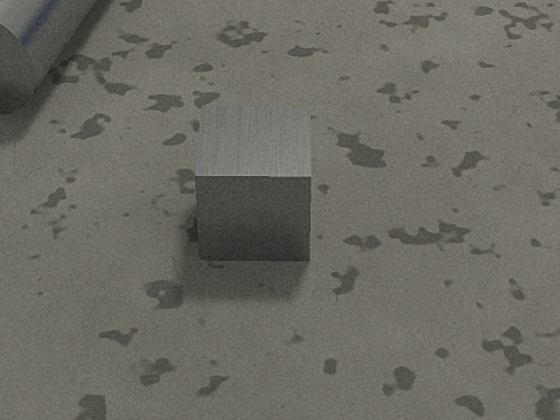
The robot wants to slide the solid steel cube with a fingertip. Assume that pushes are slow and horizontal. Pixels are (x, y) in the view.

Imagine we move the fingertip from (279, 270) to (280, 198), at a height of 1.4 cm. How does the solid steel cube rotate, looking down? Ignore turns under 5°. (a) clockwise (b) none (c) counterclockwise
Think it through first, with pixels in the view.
In the view, it goes mostly up.
The center of mass is at (255, 182). Projected to the push's height, it's at (255, 187).
The push's line passes right of the center of mass.
Pushing up, right of the center of mass, turns it counterclockwise.
Answer: c
